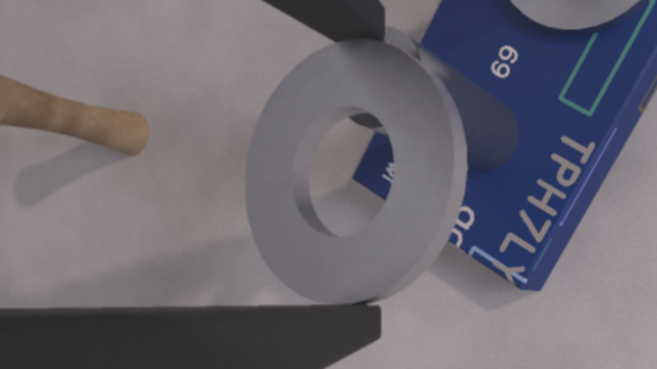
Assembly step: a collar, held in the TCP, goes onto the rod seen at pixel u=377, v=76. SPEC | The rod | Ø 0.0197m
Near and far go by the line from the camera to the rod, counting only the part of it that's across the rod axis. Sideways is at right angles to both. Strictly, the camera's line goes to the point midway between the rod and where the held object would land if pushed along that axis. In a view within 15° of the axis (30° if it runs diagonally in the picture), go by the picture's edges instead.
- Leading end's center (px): (357, 176)
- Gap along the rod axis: 8 mm
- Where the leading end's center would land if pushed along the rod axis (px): (384, 184)
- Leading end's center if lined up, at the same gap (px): (350, 62)
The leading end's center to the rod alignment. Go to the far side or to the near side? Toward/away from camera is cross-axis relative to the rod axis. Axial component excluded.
Far side
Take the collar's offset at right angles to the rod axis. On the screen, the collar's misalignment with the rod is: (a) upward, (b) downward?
(b) downward
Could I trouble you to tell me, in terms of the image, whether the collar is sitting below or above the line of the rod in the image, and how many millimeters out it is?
Below, 18 mm
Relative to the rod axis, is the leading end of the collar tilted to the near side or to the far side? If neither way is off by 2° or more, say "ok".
Near side
